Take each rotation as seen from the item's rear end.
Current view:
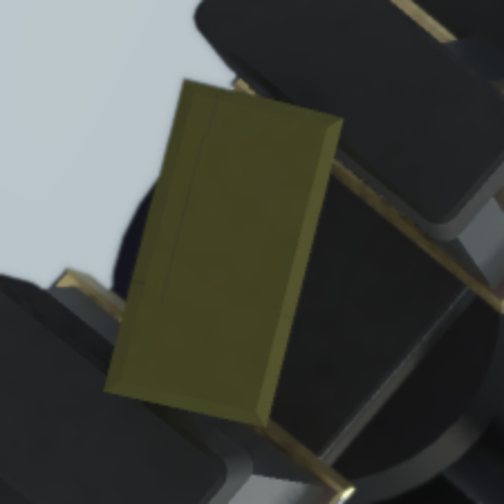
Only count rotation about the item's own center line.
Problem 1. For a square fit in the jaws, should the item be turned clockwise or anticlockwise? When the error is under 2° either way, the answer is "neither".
Anticlockwise
